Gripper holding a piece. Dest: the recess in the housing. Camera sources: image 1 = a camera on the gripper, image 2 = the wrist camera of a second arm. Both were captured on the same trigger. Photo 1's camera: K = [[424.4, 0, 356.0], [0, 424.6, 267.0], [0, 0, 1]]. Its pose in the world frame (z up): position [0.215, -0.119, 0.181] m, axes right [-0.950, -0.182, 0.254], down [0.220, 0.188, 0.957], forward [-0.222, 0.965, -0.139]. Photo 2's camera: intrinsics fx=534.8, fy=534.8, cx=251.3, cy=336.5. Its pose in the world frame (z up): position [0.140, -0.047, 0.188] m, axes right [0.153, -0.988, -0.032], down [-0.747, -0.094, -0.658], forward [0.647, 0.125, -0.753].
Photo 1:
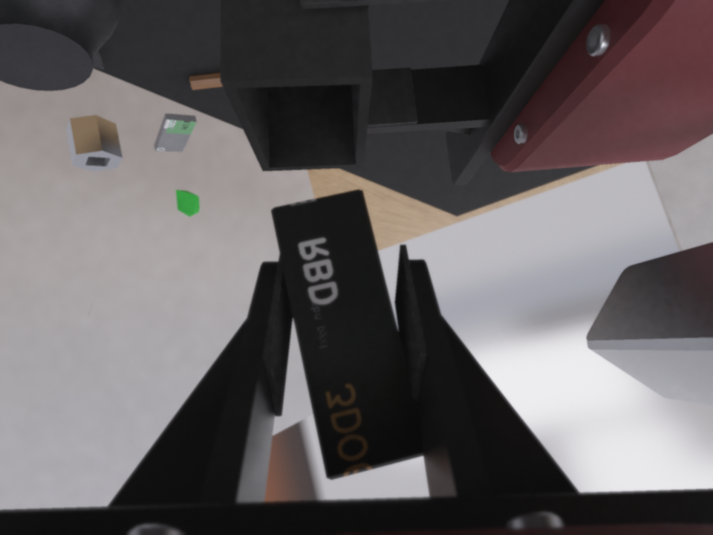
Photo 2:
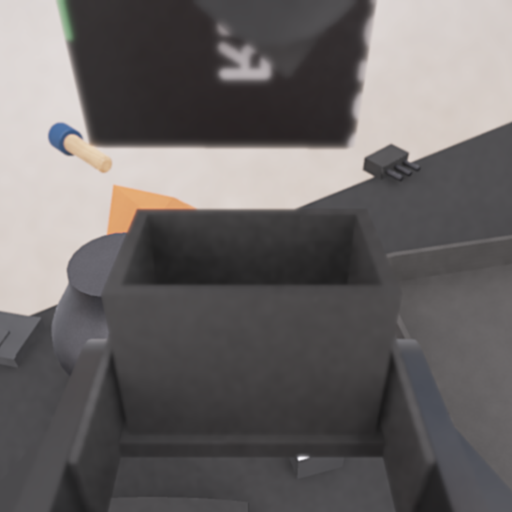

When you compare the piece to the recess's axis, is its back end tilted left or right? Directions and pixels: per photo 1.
Right

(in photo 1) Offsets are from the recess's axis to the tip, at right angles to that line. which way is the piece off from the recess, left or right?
right

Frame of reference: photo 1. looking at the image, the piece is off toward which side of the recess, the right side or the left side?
the right side

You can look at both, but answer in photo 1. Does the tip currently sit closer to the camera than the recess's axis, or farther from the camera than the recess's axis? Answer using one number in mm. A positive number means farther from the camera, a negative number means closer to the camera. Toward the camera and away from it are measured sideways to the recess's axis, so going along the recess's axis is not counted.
+3

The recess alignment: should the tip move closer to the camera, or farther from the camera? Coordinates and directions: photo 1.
Closer
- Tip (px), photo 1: (320, 220)
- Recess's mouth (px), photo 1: (306, 133)
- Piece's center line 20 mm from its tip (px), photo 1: (342, 312)
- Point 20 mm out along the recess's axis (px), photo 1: (309, 224)
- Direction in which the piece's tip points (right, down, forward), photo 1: [-0.23, -0.96, 0.18]
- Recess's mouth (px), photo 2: (251, 245)
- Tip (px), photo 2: (224, 115)
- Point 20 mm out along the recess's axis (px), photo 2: (251, 95)
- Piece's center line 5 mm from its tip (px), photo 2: (223, 72)
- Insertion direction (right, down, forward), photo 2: [0.00, 0.80, 0.60]
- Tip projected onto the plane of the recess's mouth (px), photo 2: (228, 252)
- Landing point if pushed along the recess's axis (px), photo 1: (317, 140)
